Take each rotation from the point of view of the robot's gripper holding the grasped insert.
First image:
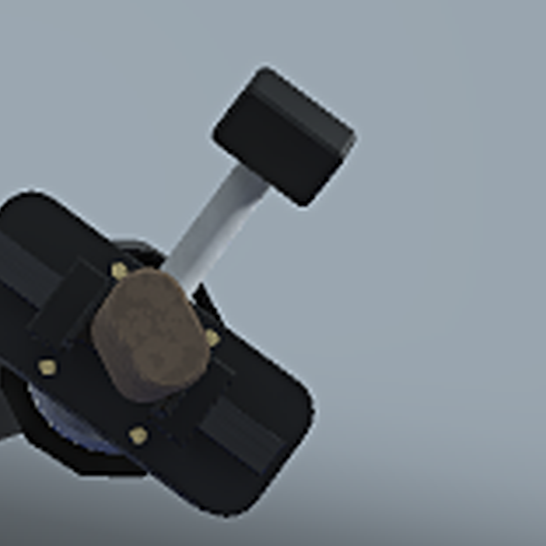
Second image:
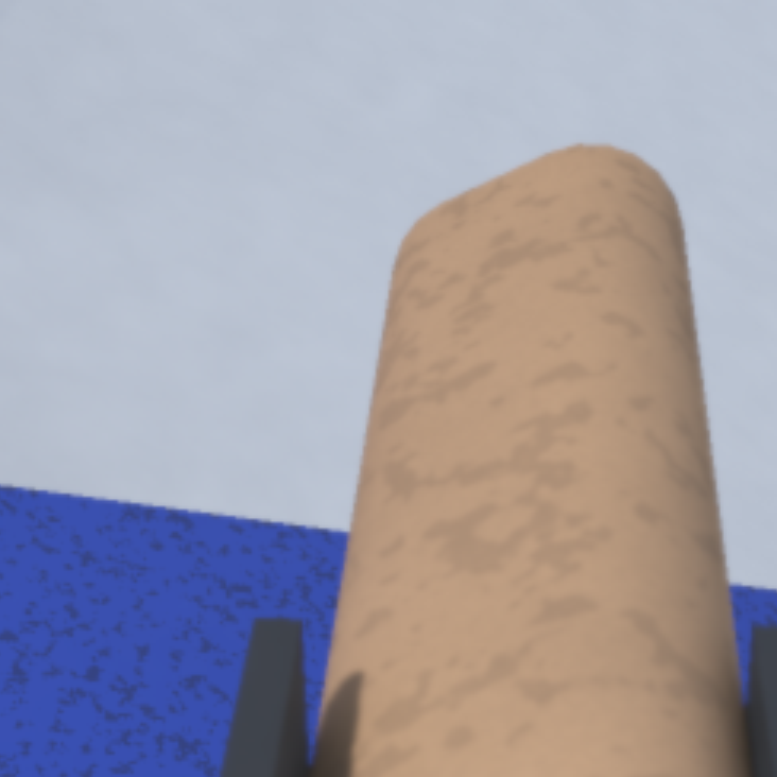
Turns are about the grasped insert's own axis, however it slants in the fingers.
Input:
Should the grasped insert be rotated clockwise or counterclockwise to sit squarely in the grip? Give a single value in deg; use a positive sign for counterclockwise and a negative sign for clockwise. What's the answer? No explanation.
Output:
-26
